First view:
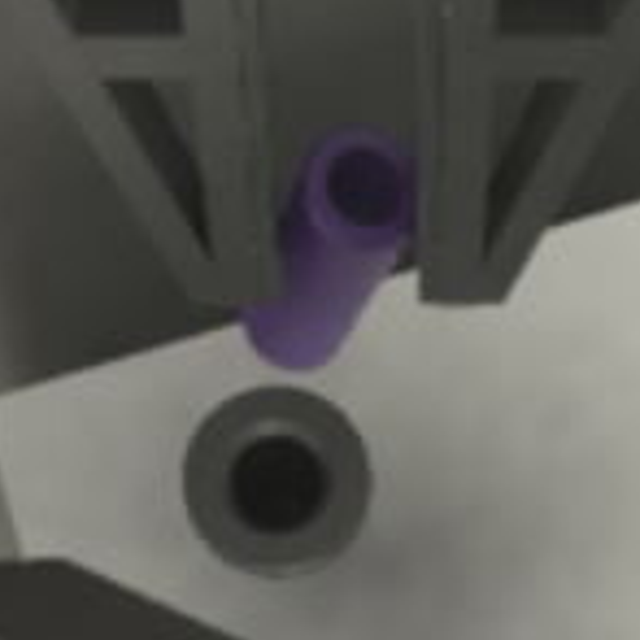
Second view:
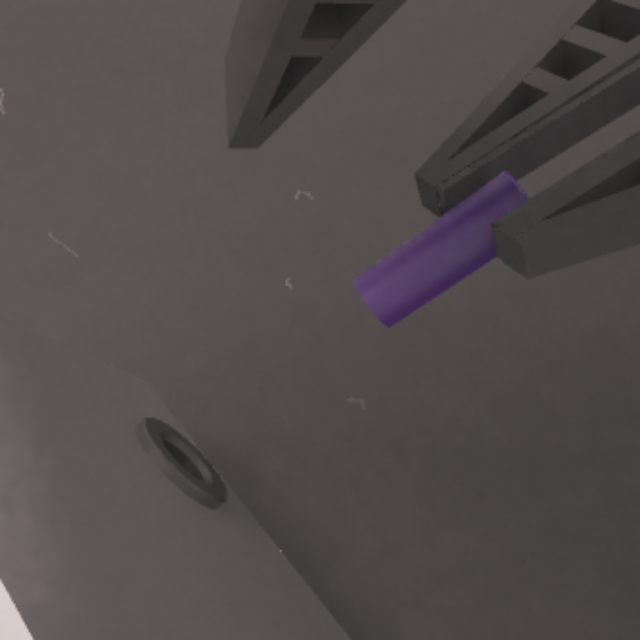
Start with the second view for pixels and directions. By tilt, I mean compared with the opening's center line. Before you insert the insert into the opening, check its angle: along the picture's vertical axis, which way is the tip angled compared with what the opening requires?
Up

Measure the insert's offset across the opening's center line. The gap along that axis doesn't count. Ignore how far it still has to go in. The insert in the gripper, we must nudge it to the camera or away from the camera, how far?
Away from the camera, 2.1 mm.

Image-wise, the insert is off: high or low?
Low

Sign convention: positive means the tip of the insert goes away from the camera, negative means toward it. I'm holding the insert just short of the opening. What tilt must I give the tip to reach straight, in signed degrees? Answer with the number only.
-11
